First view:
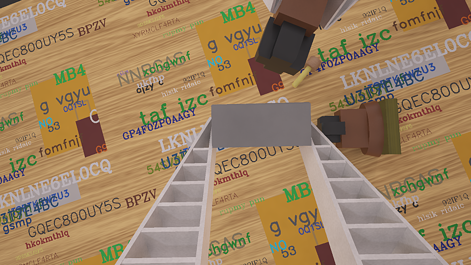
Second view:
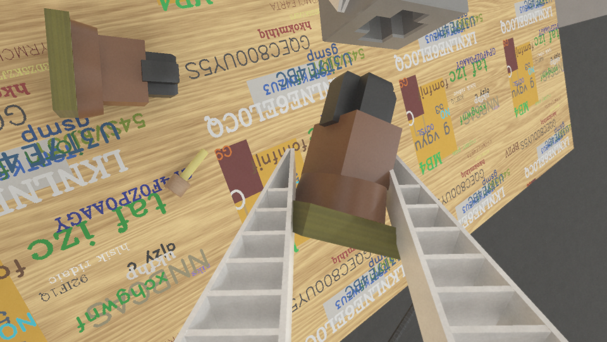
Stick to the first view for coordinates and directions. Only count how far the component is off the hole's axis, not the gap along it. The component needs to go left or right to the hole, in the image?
Left
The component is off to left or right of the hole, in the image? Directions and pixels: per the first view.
Right
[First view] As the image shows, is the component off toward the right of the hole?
Yes
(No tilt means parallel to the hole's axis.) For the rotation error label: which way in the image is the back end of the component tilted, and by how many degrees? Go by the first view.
Right, 20°
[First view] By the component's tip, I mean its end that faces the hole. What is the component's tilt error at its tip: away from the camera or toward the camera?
The tip is off by 6° toward the camera.
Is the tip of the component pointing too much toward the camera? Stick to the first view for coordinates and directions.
Yes
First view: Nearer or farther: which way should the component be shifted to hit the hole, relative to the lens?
Nearer
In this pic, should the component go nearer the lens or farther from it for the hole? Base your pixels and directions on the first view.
Nearer
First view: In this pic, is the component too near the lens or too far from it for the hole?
Too far
